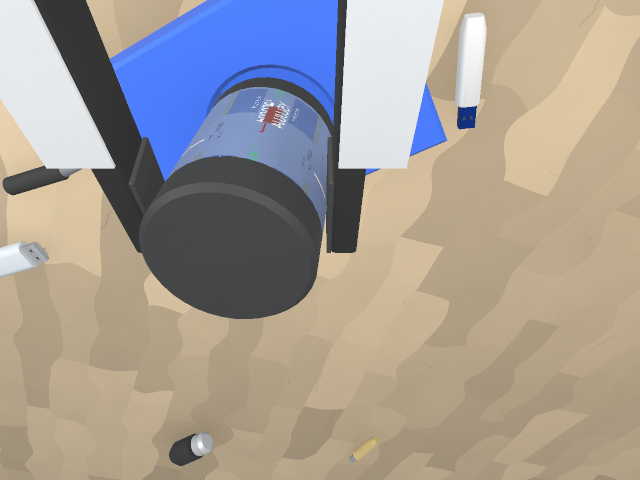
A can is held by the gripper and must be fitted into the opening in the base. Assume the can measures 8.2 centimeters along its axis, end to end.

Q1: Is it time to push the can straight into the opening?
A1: No. Swing the can's rear end 5° right and 2° towards the camera, pivoting on its leading end. Then push it straight in.
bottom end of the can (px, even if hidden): (272, 138)
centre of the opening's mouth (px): (273, 133)
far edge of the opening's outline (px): (265, 186)
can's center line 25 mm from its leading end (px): (261, 167)
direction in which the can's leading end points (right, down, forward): [0.10, -0.64, 0.76]
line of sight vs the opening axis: 26°
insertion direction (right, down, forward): [0.00, -0.62, 0.78]
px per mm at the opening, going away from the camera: 2.0
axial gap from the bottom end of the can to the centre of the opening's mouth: 4.9 mm
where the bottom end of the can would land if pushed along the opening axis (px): (273, 133)
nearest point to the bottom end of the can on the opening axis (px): (273, 138)
